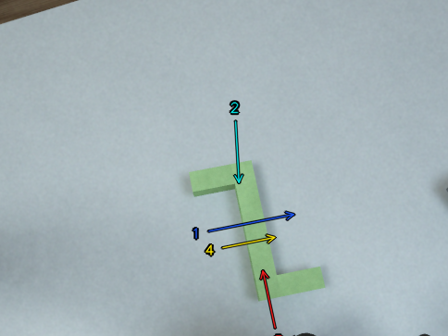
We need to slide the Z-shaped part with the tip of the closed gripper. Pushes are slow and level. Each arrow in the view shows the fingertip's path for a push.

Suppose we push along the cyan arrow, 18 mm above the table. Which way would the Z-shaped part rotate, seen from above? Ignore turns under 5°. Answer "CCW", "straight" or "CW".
straight
